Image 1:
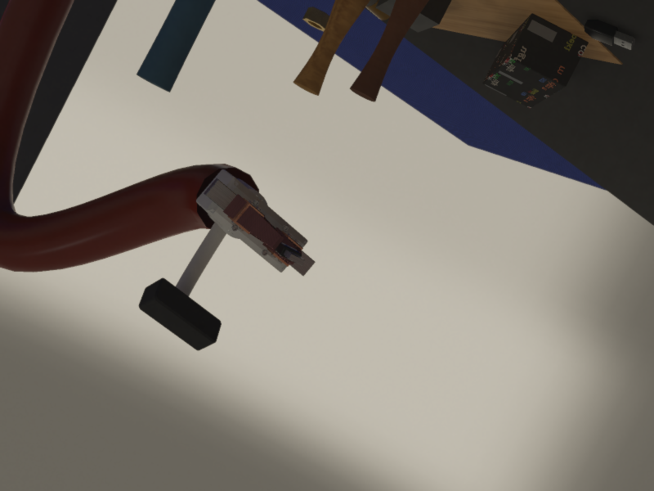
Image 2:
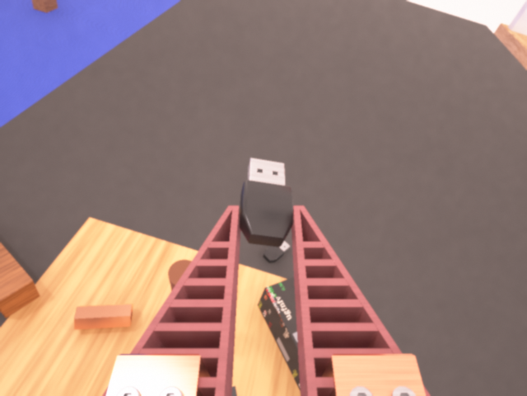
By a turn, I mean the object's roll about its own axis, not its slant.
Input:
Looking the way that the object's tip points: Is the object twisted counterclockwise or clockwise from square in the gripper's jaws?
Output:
Clockwise

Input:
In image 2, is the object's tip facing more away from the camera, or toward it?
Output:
Away

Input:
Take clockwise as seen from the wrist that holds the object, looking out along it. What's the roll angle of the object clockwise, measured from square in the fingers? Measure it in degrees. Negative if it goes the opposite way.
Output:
13
